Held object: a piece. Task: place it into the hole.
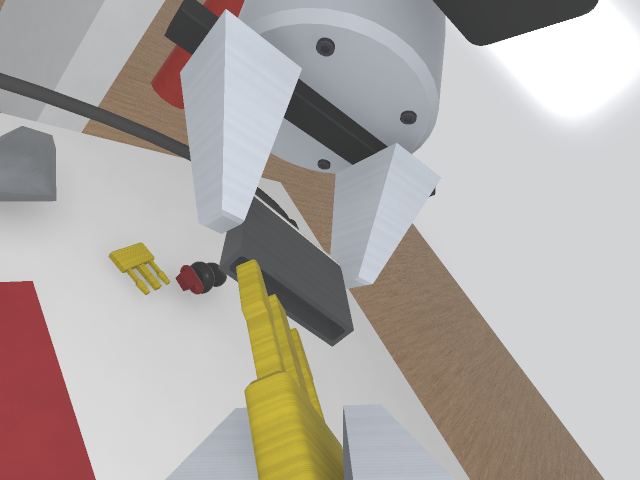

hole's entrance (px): (290, 301)
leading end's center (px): (270, 304)
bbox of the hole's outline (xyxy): [226, 254, 346, 341]
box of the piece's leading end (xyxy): [235, 258, 299, 340]
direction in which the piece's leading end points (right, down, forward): [-0.27, -0.65, 0.71]
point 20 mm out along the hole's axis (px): (292, 368)
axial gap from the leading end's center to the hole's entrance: 4 mm
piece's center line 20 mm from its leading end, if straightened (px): (268, 376)
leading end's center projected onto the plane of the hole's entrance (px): (271, 292)
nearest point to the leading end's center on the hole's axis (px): (290, 313)

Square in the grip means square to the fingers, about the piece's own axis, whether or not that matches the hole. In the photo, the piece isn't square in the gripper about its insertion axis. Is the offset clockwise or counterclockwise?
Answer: Counterclockwise

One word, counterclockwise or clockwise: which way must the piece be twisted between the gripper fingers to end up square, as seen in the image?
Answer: clockwise

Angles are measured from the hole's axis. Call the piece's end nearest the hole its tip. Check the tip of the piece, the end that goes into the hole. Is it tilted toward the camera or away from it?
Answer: Toward the camera

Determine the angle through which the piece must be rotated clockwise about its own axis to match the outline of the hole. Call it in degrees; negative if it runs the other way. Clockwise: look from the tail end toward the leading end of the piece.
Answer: -27

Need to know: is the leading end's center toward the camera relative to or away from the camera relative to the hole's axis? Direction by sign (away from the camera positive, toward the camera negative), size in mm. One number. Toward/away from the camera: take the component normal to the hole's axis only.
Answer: -3

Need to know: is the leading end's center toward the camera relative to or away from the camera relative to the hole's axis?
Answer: toward
